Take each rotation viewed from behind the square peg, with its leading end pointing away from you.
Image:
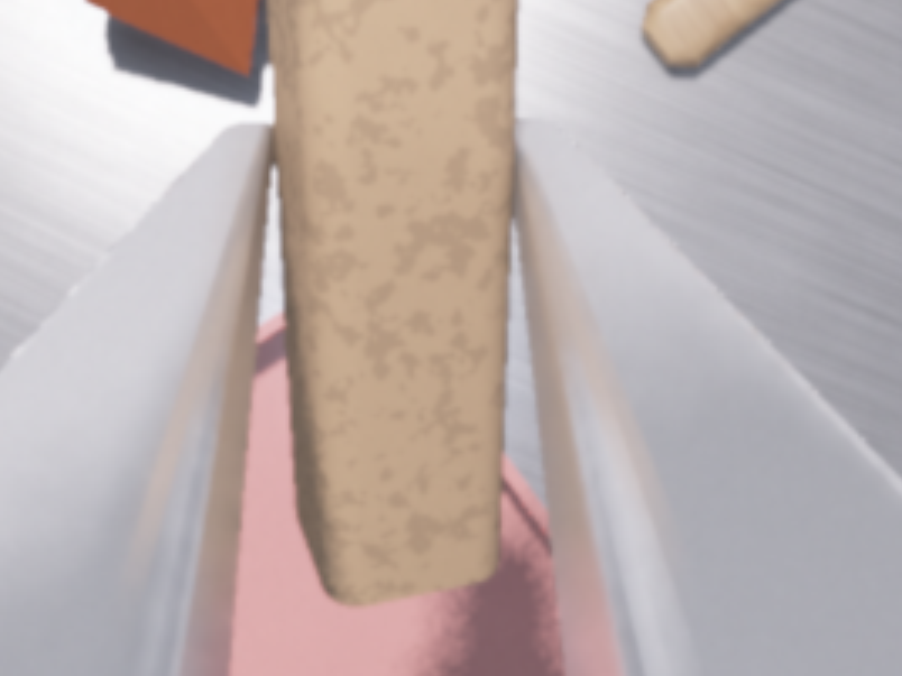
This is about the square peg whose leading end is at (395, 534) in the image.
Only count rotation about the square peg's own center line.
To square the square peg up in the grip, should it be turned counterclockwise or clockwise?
clockwise
